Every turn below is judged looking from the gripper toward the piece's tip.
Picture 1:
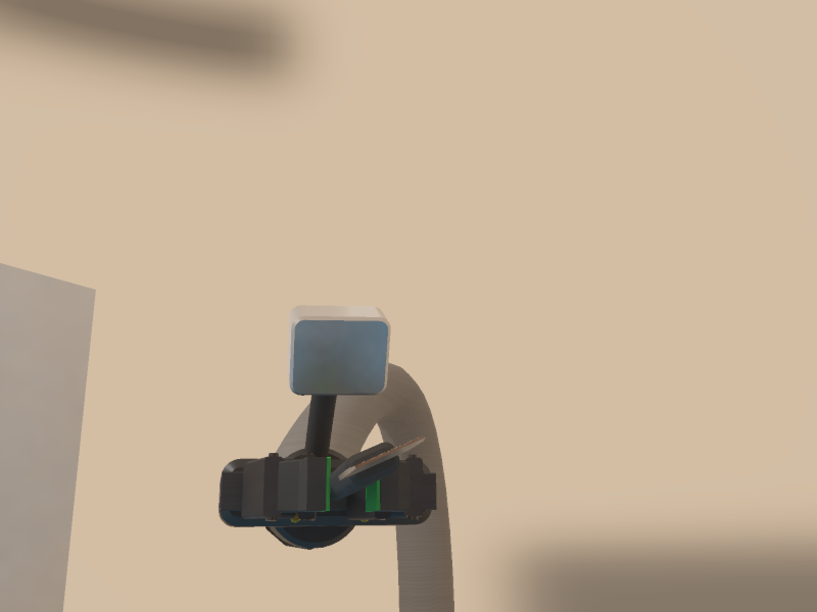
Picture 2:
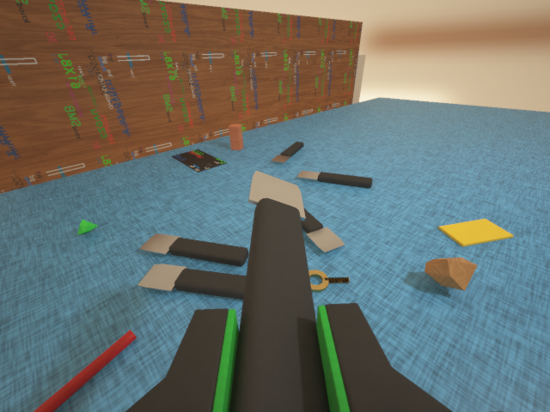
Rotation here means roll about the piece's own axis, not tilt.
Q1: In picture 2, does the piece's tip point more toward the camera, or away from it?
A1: Away

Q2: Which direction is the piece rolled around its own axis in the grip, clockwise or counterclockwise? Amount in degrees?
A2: Clockwise, 24°

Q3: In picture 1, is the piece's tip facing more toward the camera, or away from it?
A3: Toward

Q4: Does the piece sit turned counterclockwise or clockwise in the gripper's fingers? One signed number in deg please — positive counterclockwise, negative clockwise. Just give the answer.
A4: -24
